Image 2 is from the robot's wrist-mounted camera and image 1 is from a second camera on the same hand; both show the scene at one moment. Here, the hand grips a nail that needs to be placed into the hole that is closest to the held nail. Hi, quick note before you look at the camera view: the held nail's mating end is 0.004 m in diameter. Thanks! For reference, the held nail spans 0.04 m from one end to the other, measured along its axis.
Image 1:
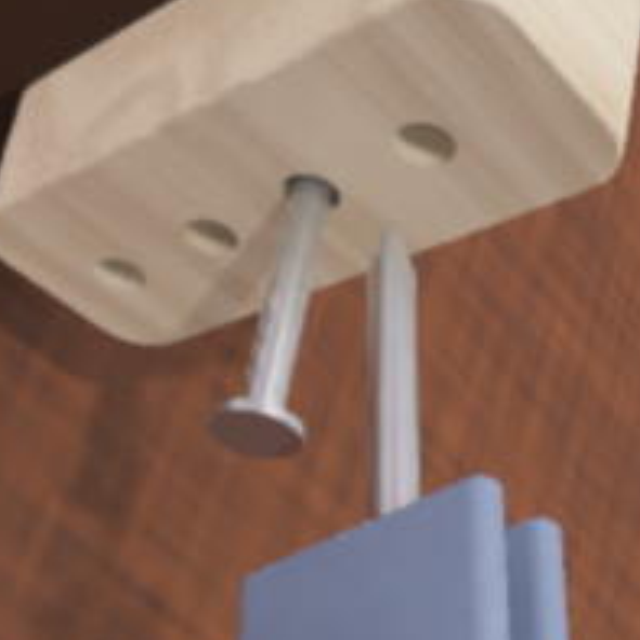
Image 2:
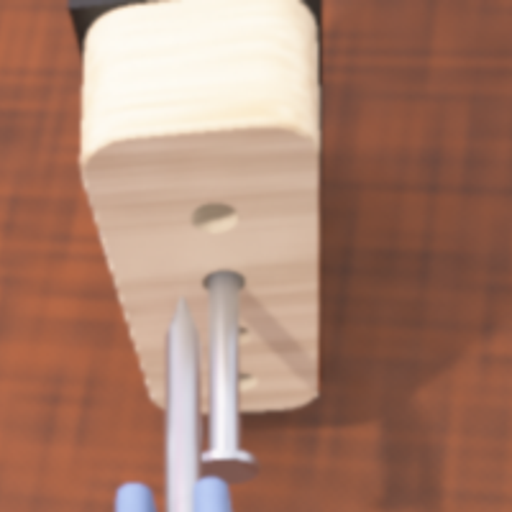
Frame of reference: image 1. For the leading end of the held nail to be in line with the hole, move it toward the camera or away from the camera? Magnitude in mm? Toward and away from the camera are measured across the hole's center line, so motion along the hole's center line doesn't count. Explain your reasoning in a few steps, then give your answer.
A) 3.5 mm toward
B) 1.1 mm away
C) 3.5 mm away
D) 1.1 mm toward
Image 1: tip at (390, 220), hole at (424, 144)
Image 2: tip at (182, 298), hole at (214, 218)
Let g be the gap along the axis, d the offset away from image 1's camera, and s the offset to the right in image 1
s ≈ -1.6 mm
In image 1 it looks 6.5 mm out along the axis: 0.77 g + 0.63 d = 6.5
In image 2 it looks -3.7 mm across the axis (right is positive): 0.75 d + 0.66 s = -3.7
Solving: g = 11.3 mm, d = -3.5 mm
Answer: C
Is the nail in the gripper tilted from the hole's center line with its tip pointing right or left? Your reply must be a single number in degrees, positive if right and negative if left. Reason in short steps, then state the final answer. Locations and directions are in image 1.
Tip at (390, 220)
20 mm back along its center line: (392, 414)
If it were straight, that would be at (348, 424)
The difference has a component of 40.8 px right
At about 12.64 px/mm, that's 40.8 / 12.64 = 3.2 mm
Its rear end leans asin(3.2 / 20) = 9° that way, so its tip points left
Answer: -9
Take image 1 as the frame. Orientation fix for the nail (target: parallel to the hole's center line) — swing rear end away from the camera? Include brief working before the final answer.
If it were straight, the nail would be seen about 53° from end-on
It's seen about 47° from end-on
Its rear end leans 53 - 47 = 6° toward the camera, so its tip points away from the camera
Answer: Yes
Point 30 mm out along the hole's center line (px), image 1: (366, 435)
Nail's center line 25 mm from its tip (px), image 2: (184, 479)
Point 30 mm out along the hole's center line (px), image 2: (214, 451)
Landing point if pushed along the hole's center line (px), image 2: (183, 213)
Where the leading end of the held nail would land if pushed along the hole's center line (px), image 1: (412, 114)
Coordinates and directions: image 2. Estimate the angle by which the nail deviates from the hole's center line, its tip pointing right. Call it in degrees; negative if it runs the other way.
-1
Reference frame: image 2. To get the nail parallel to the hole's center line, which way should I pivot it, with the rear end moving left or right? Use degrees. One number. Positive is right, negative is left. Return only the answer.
-1
